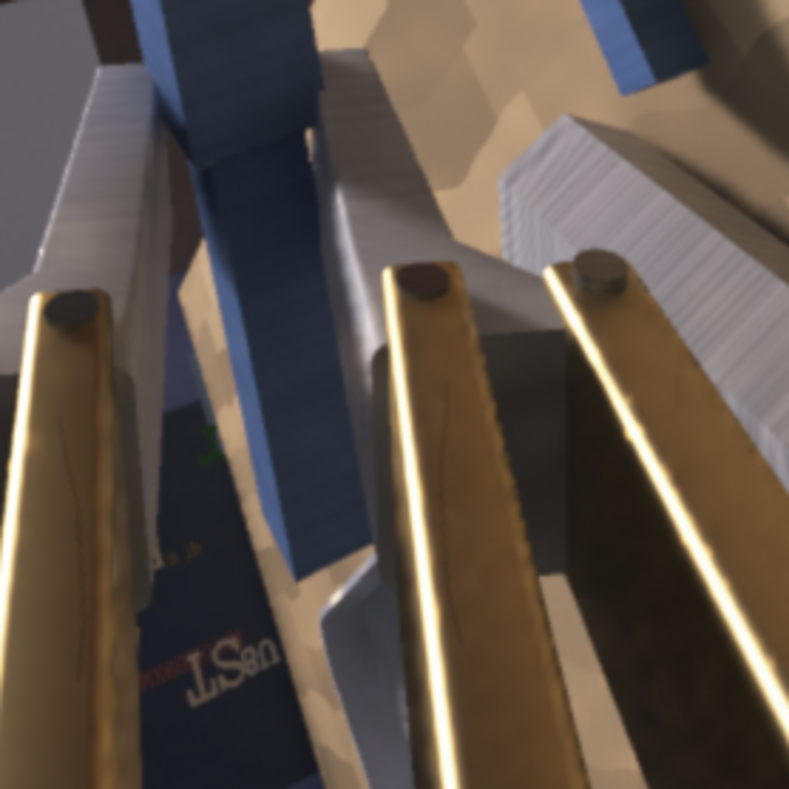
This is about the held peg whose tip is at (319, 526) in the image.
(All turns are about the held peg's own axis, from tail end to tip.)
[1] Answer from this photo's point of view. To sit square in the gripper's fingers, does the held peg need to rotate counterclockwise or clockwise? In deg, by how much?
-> clockwise, 18 degrees
